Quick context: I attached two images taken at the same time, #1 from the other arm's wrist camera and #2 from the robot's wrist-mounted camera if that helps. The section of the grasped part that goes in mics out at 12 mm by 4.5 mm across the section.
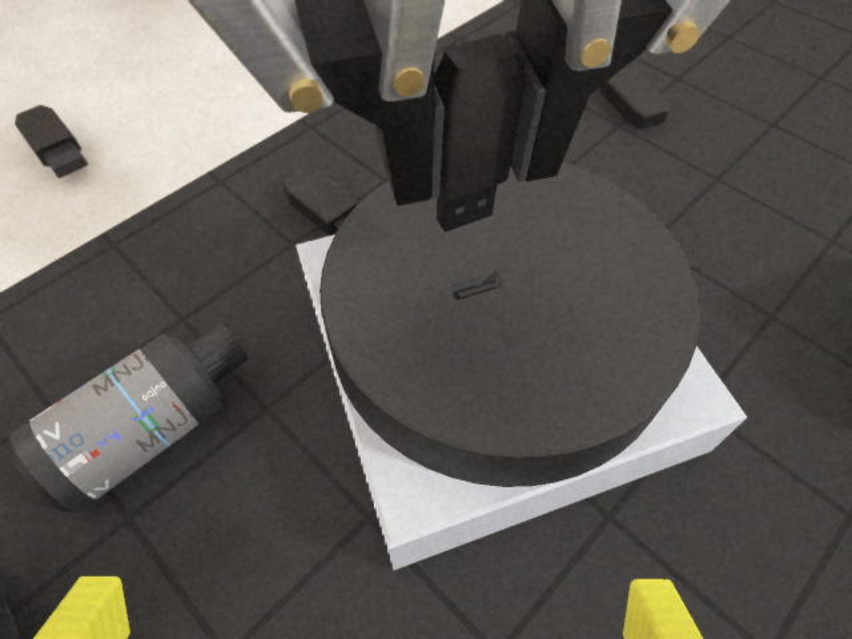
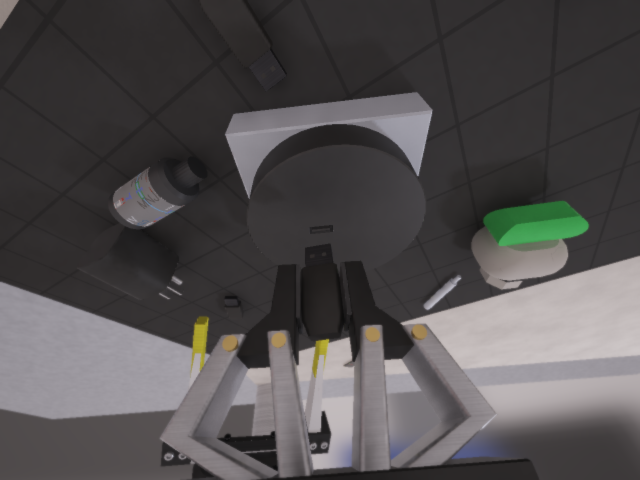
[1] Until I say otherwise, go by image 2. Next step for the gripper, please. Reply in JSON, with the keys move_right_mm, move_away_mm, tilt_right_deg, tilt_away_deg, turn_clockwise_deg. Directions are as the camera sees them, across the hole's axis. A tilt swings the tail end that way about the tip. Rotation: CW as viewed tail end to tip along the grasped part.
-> {"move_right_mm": 1.9, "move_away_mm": 6.1, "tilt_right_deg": 0, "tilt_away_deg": -3, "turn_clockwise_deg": 6}
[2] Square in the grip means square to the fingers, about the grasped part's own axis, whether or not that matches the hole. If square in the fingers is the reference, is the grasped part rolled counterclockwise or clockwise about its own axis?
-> Counterclockwise
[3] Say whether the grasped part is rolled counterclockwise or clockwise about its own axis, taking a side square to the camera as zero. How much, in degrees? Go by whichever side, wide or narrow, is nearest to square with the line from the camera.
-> Counterclockwise, 8°
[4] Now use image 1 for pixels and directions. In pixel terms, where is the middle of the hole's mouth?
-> [476, 285]
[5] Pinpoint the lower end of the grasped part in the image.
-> [464, 217]
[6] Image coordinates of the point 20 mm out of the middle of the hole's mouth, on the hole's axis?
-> [482, 228]
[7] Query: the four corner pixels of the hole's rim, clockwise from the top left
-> [447, 283], [496, 270], [504, 286], [455, 300]
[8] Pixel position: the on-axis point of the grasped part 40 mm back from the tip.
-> [480, 55]
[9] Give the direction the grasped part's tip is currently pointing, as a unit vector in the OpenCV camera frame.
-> [-0.01, 0.52, 0.85]
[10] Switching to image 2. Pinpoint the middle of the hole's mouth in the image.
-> [321, 229]
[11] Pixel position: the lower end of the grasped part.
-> [318, 248]
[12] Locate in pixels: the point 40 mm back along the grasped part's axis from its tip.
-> [324, 334]
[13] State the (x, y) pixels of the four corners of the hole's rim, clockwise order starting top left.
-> [308, 227], [332, 224], [333, 231], [309, 234]
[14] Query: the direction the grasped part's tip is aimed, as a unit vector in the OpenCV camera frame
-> [-0.06, -0.76, 0.64]
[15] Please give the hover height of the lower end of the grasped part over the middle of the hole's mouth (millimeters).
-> 17.9 mm
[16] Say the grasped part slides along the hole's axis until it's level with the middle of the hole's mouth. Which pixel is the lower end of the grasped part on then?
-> [316, 221]
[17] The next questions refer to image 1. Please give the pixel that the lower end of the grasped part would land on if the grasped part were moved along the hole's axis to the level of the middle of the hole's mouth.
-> [460, 268]
